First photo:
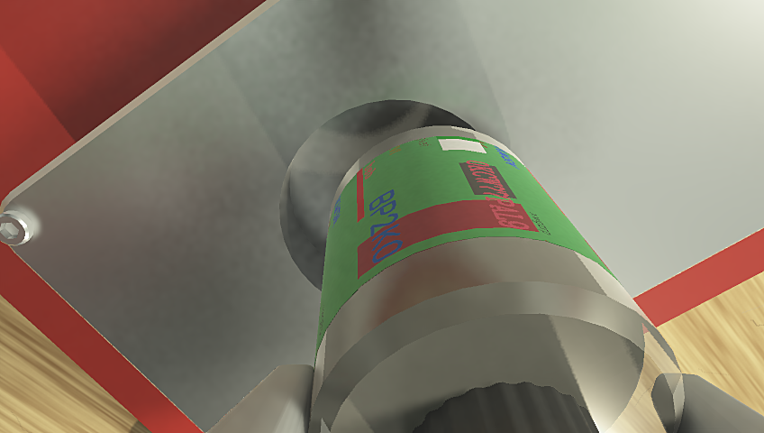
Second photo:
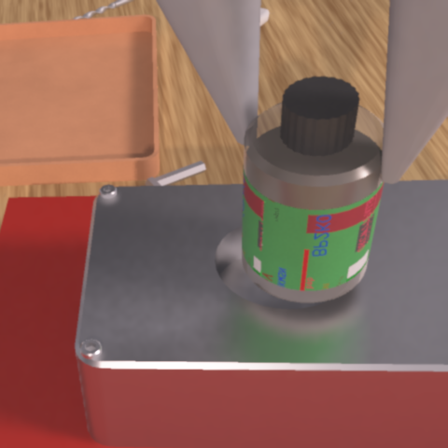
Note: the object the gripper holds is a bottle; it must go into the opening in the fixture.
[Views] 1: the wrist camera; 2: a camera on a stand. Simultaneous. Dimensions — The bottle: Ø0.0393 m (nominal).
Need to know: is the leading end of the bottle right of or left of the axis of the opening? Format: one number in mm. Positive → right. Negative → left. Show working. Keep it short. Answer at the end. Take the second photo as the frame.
Leading end at x=302, y=260, opening at x=282, y=260
Gap along the axis ≈ 3.8 mm
Pushed straight in, it lands at x=301, y=269
Its miss has a component of 20.0 px right
Scale that way ≈ 3.11 px/mm
Offset = 20.0 / 3.11 = 6.4 mm
Answer: 6.4

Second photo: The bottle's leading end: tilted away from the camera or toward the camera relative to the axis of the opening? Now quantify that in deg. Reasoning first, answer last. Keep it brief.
If it were straight, the bottle would be seen about 48° from end-on
It's seen about 43° from end-on
Its rear end leans 48 - 43 = 5° toward the camera, so its leading end points away from the camera
Answer: Away, 5 degrees

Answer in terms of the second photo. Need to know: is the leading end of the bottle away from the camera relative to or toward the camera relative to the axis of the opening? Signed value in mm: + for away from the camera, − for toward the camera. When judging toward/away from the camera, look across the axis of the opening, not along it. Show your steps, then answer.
The second photo: leading end at x=302, y=260, opening at x=282, y=260
The first photo: leading end at x=433, y=223, opening at x=394, y=215
Let g be the gap along the axis, d the offset away from the second photo's camera, and s the offset to the right in the second photo
s ≈ 6.4 mm
In the second photo it looks 0.8 mm out along the axis: 0.74 g + 0.67 d - 0.01 s = 0.8
In the first photo it looks 2.8 mm out along the axis: 0.37 g - 0.91 d - 0.2 s = 2.8
Solving: g = 3.8 mm, d = -2.9 mm
Answer: -2.9

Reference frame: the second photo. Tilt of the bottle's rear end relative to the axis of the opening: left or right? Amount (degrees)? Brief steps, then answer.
Leading end at x=302, y=260
50 mm back along its center line: x=316, y=137
If it were straight, that would be at x=322, y=129
The difference has a component of 5.1 px left
At about 3.73 px/mm, that's 5.1 / 3.73 = 1.4 mm
Its rear end leans asin(1.4 / 50) = 2° that way, so its leading end points right
Answer: Left, 2 degrees
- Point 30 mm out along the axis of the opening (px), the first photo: x=408, y=292
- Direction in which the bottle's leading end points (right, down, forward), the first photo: [-0.04, -0.45, 0.89]
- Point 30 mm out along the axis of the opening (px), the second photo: x=291, y=189
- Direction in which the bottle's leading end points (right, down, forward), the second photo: [0.14, 0.66, 0.74]
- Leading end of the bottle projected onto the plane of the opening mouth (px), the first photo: x=430, y=216

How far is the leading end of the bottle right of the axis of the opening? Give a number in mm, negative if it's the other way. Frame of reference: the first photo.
6.8
